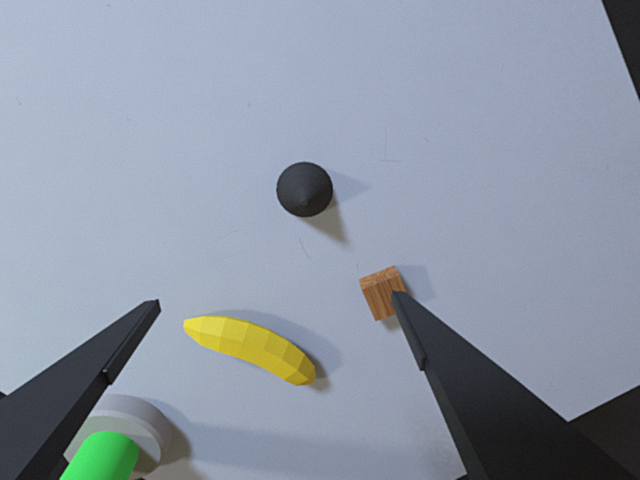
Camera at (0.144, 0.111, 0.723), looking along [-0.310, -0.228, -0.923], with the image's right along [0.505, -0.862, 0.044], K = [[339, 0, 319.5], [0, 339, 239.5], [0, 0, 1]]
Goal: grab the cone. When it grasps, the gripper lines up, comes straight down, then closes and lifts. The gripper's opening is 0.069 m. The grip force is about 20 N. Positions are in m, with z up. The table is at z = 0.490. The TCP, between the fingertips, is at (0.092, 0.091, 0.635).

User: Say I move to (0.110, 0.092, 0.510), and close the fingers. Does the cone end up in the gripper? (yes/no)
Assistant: no

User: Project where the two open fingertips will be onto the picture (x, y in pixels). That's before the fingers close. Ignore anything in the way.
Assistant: (248, 170) and (359, 167)

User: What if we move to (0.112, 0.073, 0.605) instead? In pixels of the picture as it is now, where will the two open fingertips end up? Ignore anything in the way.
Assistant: (257, 239) and (440, 233)

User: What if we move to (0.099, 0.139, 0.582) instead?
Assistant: (103, 170) and (275, 165)
